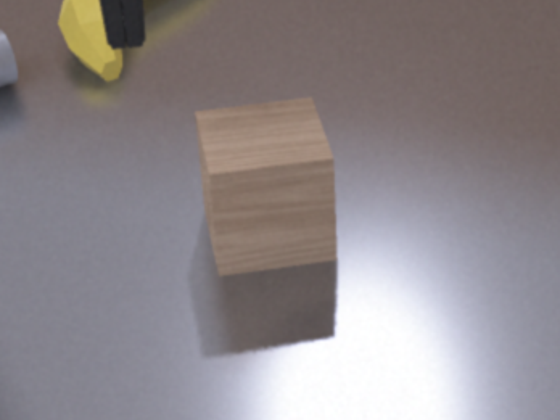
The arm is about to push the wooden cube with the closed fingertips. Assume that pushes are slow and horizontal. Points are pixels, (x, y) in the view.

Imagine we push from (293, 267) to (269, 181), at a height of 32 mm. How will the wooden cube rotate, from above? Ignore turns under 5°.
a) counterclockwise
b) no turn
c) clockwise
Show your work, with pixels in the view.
In the view, it goes mostly up.
The center of mass is at (266, 185). Projected to the push's height, it's at (264, 170).
The push's line passes through the center of mass.
Pushing up, through the center of mass, slides it with almost no turn.
Answer: b
